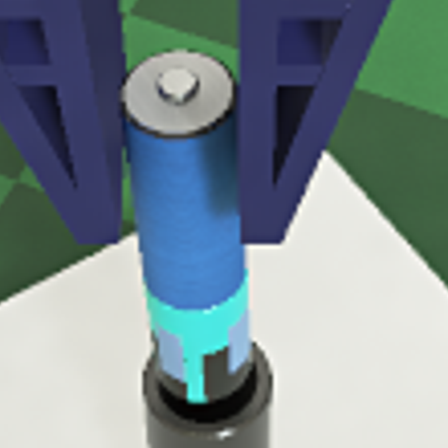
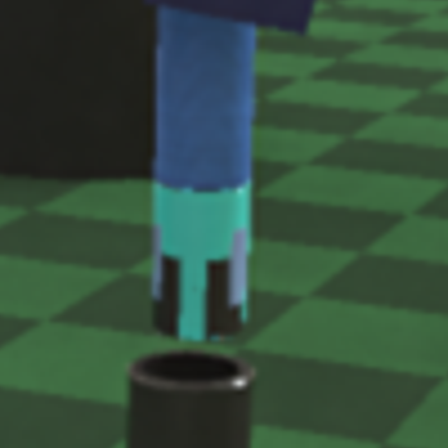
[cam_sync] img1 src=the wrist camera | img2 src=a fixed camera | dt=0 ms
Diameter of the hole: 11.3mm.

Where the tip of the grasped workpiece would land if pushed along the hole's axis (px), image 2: (197, 368)
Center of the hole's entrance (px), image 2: (191, 367)
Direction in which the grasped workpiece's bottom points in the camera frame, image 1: [0.03, 0.65, 0.76]
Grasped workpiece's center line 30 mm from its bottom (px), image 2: (205, 67)
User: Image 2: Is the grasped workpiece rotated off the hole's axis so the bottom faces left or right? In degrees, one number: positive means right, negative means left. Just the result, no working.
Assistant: +0.4
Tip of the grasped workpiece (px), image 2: (198, 328)
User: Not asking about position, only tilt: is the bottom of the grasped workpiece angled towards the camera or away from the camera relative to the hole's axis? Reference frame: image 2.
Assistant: Away
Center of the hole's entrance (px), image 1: (207, 378)
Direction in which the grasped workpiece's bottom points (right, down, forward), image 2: [-0.05, 0.95, 0.30]
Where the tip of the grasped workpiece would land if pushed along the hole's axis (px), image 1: (204, 383)
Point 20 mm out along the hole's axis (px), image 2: (197, 196)
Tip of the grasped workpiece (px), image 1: (203, 360)
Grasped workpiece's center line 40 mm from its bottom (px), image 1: (180, 120)
